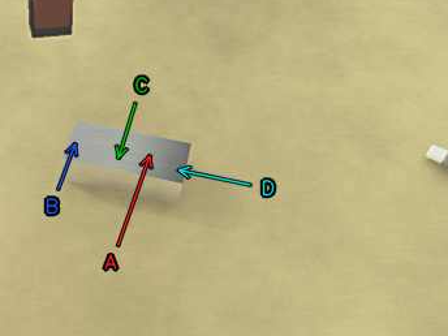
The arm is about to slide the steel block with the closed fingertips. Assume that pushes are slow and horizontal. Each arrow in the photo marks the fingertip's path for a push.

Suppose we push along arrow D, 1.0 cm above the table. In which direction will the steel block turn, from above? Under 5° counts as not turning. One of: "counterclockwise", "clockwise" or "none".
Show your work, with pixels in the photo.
The push goes from (250, 184) to (179, 170).
In the photo, it goes mostly left.
The center of mass is at (126, 161).
The push's line passes through the center of mass.
Pushing left, through the center of mass, slides it with almost no turn.
Answer: none
